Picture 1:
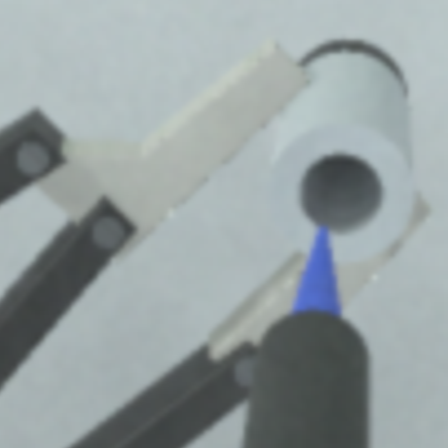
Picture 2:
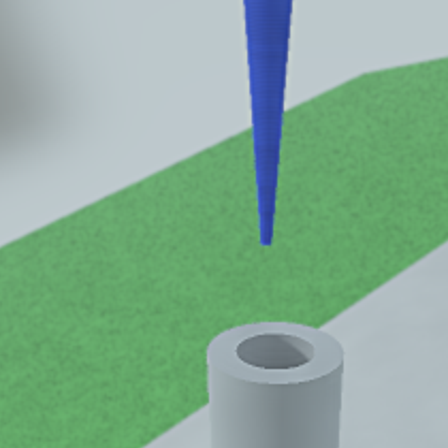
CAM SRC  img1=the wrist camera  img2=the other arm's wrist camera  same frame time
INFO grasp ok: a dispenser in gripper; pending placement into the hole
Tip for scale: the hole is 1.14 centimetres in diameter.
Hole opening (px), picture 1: (341, 194)
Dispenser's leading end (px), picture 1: (323, 232)
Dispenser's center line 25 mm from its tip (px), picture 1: (317, 303)
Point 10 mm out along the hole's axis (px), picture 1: (339, 217)
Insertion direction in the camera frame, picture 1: [0.00, -0.34, 0.94]
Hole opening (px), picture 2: (275, 350)
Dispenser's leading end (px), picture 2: (266, 243)
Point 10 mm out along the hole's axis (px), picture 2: (276, 285)
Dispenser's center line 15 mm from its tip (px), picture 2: (267, 125)
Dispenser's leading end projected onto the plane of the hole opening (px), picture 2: (266, 354)
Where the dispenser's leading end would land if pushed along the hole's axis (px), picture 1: (326, 193)
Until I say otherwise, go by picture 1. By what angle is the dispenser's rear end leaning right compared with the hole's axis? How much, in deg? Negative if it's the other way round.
0
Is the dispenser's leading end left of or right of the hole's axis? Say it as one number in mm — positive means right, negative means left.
-2
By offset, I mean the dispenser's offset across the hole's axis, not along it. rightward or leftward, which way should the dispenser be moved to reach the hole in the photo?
rightward
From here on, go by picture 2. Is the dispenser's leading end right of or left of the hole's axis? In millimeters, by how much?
1 mm left
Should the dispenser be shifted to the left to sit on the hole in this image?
No
